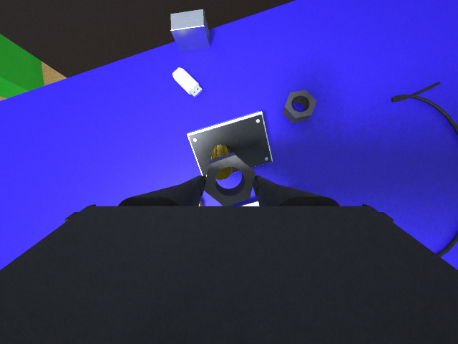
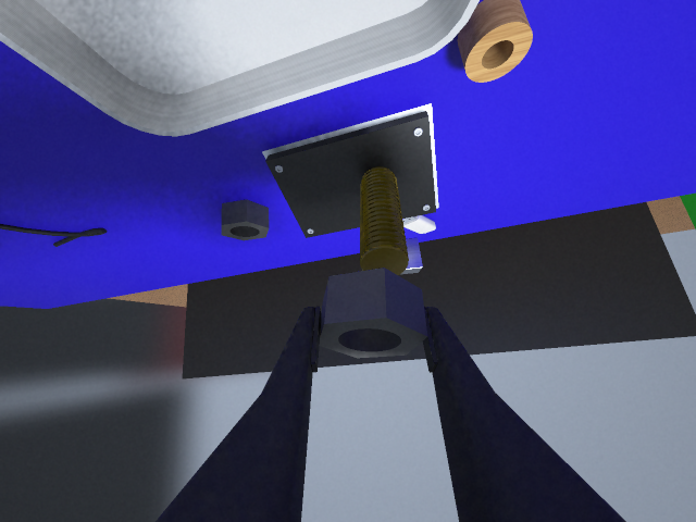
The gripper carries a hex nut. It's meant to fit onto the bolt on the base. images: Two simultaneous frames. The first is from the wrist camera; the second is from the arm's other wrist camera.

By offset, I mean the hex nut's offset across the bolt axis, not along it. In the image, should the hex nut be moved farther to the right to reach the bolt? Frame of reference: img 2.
Yes
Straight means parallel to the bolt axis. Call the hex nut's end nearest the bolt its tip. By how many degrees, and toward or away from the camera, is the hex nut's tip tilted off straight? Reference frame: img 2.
7 degrees, toward the camera.
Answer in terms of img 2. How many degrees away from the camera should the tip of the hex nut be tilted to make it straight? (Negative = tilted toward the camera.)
7°
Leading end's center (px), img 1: (228, 175)
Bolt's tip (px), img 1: (220, 169)
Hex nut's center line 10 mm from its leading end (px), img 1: (229, 179)
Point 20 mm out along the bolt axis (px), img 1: (220, 178)
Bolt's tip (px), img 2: (384, 264)
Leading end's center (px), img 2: (369, 295)
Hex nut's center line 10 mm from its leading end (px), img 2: (369, 321)
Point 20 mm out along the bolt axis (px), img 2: (387, 306)
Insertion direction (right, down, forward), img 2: [0.04, -0.72, 0.69]
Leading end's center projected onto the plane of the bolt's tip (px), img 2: (369, 264)
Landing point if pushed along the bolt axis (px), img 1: (228, 169)
